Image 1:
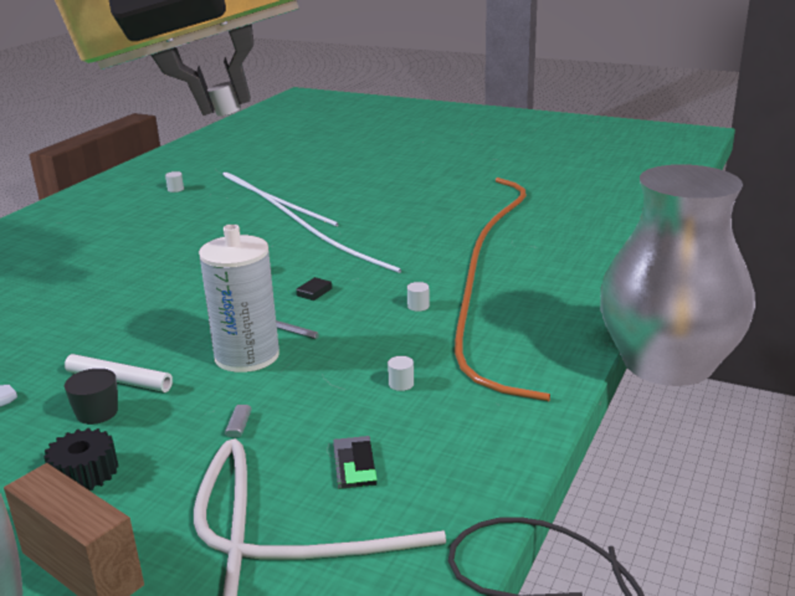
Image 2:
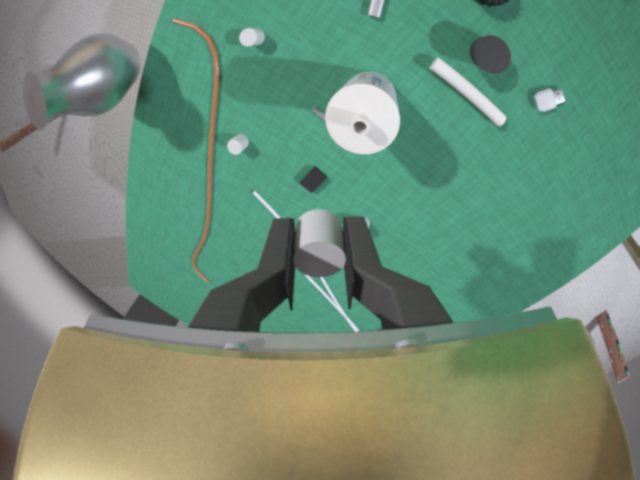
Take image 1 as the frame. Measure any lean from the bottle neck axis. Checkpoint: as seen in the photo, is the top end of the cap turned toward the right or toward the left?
left
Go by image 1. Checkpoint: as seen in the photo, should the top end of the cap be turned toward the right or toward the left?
right
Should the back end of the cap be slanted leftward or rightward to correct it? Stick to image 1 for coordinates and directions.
It should be slanted rightward.
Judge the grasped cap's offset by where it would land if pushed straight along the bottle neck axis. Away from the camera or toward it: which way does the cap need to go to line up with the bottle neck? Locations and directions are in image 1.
toward
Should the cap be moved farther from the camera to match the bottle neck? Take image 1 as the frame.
No
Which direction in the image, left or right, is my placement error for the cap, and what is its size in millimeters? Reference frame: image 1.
Right, 7.8 mm
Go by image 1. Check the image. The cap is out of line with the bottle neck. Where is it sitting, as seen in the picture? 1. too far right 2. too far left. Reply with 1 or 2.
1
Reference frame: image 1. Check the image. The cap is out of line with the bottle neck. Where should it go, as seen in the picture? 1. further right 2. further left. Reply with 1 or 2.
2
